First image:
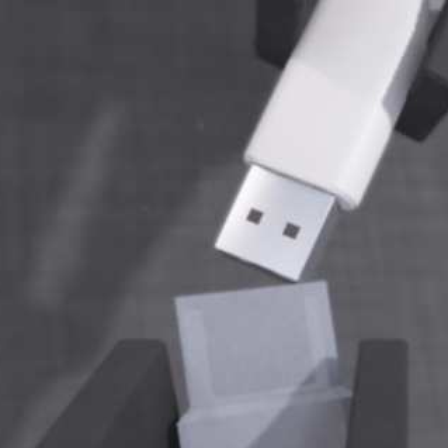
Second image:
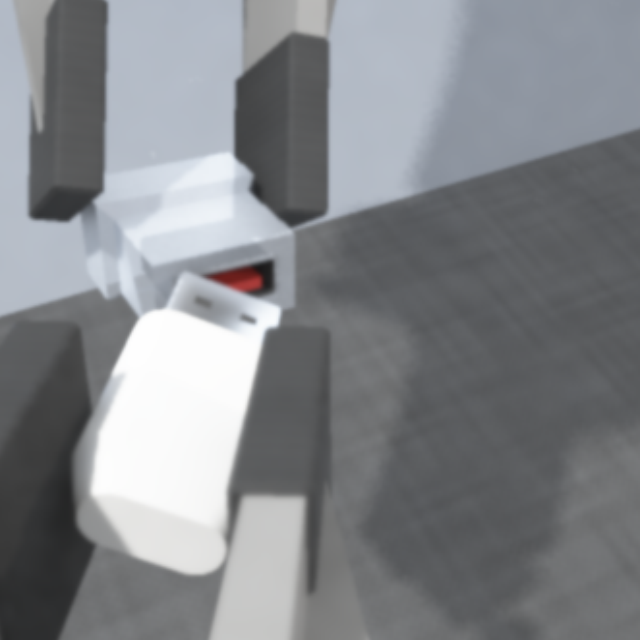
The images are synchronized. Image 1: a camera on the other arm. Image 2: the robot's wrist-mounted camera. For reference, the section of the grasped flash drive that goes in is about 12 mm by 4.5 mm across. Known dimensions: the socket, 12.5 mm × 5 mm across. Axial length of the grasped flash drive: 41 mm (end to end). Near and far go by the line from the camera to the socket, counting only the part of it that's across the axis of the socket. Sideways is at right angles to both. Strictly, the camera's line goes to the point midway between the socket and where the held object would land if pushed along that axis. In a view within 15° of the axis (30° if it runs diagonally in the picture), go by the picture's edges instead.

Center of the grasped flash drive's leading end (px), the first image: (260, 269)
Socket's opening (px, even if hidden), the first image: (251, 296)
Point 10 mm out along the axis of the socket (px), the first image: (240, 219)
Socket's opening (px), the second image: (227, 287)
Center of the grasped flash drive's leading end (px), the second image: (226, 305)
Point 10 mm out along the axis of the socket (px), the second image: (264, 328)
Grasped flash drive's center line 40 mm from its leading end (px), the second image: (154, 526)
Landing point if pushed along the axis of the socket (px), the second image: (215, 291)
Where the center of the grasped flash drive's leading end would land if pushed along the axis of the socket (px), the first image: (263, 295)
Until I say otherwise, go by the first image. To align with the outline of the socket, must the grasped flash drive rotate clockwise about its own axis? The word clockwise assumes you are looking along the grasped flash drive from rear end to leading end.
No
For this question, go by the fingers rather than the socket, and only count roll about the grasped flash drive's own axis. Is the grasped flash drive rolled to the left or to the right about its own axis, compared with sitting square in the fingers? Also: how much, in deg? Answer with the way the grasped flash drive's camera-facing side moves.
Left, 22 degrees
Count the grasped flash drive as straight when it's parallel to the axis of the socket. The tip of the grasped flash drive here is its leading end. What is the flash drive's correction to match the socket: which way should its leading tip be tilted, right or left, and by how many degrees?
Right, 32 degrees
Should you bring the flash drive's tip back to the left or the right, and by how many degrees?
The right, 32°
